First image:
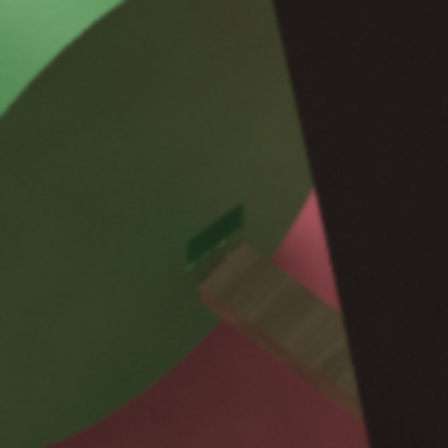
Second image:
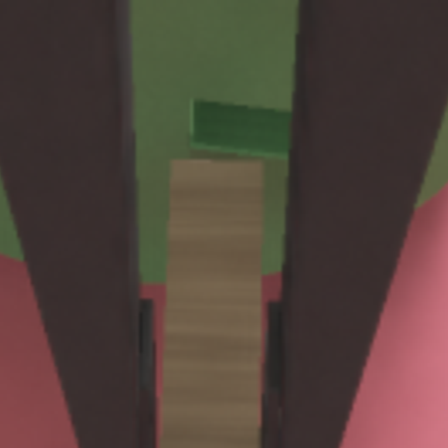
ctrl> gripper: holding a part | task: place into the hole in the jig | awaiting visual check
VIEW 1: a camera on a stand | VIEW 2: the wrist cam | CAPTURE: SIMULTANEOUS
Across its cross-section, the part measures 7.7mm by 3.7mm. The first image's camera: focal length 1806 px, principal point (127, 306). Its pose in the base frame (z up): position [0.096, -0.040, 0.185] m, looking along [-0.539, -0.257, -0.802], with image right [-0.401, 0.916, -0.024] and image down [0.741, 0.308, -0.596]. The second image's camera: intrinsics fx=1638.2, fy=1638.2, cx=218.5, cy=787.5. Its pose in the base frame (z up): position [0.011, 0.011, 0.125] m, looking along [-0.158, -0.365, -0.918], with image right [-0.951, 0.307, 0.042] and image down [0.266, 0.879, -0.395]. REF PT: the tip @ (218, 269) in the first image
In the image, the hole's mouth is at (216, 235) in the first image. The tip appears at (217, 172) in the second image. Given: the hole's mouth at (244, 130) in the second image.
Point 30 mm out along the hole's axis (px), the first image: (406, 392)
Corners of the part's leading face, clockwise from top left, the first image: (199, 280), (238, 244), (237, 258), (199, 294)
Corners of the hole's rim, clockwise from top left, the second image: (193, 102), (298, 114), (294, 158), (191, 145)
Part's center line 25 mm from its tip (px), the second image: (210, 425)
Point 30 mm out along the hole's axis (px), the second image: (201, 423)
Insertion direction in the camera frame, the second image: [0.12, -0.91, 0.40]
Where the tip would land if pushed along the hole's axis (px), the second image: (220, 149)
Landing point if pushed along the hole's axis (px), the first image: (203, 257)
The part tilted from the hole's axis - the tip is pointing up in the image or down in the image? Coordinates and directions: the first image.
Down
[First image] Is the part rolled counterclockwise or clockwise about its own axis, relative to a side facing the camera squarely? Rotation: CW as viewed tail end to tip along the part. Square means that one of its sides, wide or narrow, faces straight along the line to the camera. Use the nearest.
Clockwise
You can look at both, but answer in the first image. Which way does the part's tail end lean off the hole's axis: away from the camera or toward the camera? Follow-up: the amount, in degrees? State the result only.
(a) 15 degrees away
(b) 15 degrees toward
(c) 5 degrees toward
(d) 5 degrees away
d
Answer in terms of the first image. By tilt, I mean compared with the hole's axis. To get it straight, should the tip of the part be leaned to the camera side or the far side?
Lean it 5° to the far side.
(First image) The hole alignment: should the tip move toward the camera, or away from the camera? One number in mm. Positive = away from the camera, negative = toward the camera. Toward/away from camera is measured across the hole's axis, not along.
-1.2
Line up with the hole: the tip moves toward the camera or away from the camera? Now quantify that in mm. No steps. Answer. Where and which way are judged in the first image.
Toward, 1.2 mm
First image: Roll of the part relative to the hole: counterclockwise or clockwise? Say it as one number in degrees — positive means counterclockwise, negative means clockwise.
2
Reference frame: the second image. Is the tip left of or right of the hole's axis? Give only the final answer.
Left
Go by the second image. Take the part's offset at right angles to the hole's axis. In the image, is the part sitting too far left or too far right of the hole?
Left
